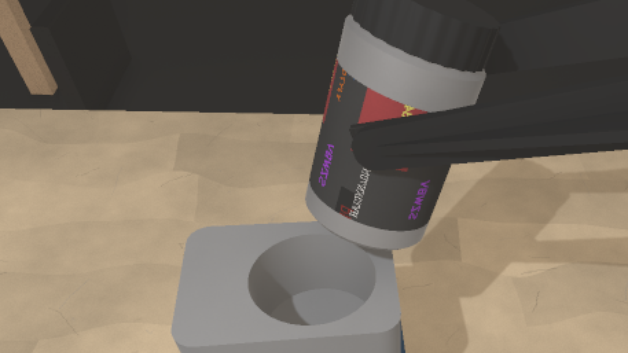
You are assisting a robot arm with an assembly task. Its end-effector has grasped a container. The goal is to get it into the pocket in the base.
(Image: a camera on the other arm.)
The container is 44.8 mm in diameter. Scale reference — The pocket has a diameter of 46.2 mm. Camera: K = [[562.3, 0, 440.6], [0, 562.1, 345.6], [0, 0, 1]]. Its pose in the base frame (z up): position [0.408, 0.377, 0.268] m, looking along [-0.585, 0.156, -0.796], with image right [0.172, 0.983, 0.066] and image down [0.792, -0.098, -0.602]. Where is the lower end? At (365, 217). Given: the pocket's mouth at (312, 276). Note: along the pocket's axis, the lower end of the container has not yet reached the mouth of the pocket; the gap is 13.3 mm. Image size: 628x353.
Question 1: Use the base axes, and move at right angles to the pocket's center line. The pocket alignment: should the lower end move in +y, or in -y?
-y
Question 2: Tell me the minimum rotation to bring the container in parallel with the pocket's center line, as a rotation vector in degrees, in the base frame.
[18, 9, 0]
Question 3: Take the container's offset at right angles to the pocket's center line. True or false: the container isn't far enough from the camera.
False
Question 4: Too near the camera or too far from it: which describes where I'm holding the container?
Too far from it.
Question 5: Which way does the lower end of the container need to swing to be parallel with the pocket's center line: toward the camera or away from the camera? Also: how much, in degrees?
Away, 9°
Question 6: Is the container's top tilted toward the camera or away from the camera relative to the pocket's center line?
Away
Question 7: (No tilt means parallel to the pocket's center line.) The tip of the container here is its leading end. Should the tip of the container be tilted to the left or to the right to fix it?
The tip should be tilted to the right.
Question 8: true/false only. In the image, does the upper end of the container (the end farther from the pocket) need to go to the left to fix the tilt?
true
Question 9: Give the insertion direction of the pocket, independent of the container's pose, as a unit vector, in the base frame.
[0.00, 0.00, -1.00]
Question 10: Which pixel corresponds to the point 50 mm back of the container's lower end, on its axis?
(406, 82)
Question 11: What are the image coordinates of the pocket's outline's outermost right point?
(375, 271)
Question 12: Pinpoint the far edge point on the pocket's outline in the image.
(310, 234)
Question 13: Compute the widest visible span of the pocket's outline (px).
128 px
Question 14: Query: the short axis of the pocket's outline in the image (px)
90 px
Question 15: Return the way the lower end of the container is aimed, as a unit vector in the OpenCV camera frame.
[-0.35, 0.72, 0.61]
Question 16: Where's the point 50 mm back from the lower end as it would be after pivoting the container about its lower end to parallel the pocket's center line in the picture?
(358, 86)
